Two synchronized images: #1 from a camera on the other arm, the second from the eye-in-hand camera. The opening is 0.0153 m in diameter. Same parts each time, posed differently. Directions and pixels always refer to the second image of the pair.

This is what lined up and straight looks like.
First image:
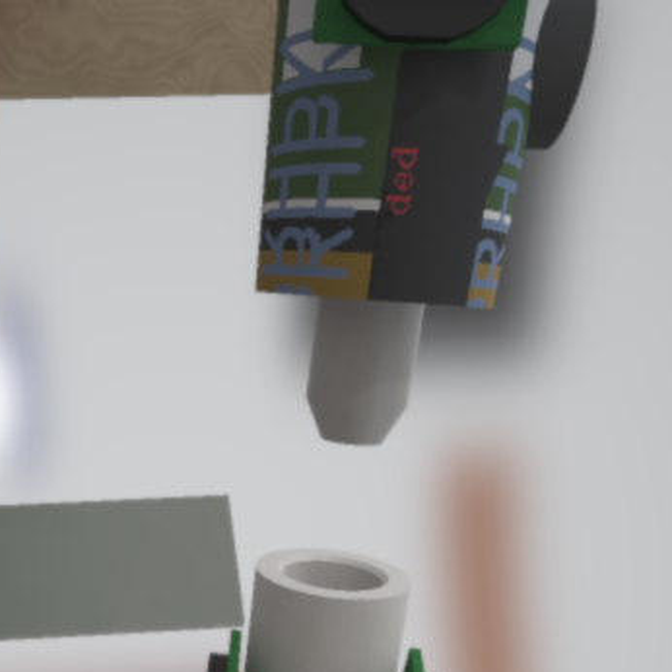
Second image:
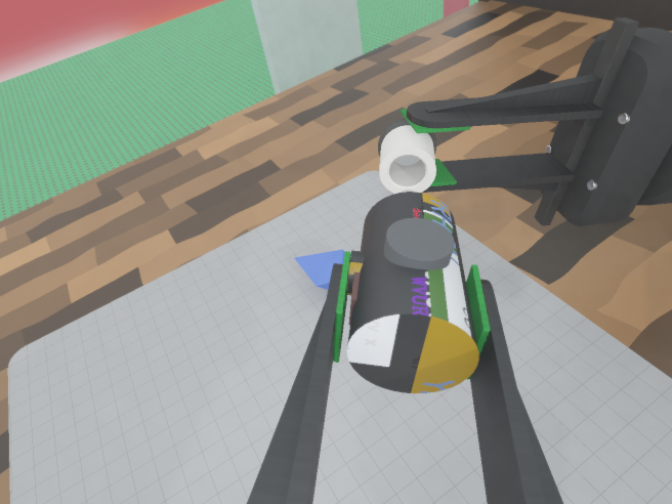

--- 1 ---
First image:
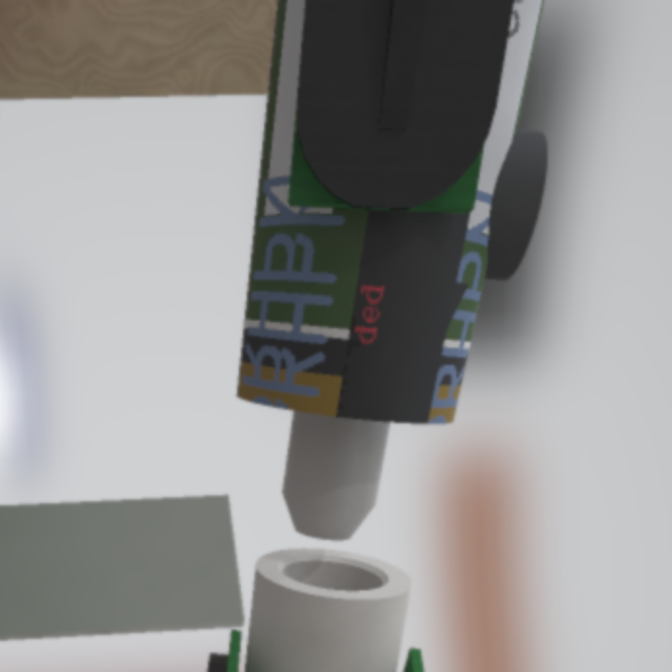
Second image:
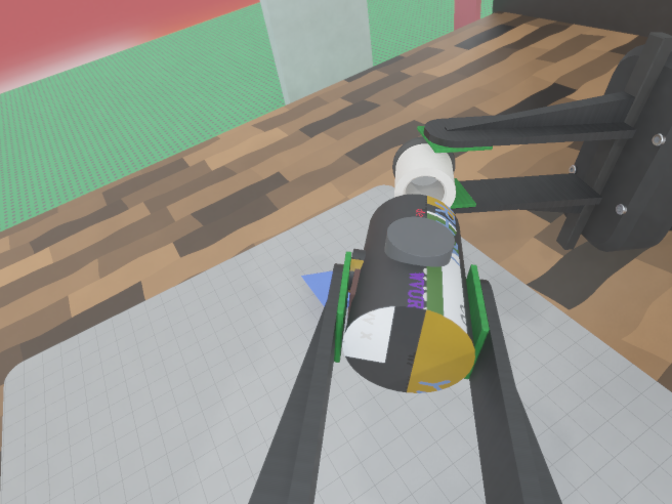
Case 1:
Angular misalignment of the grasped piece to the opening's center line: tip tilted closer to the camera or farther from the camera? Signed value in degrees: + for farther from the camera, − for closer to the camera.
2

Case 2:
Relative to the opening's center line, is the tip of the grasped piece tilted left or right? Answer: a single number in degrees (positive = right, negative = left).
2

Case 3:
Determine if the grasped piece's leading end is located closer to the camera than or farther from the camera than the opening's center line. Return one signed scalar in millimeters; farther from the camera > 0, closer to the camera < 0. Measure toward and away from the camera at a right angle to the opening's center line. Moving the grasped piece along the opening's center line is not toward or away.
1
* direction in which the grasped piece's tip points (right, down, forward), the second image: [0.19, -0.59, 0.79]
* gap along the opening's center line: 5 mm
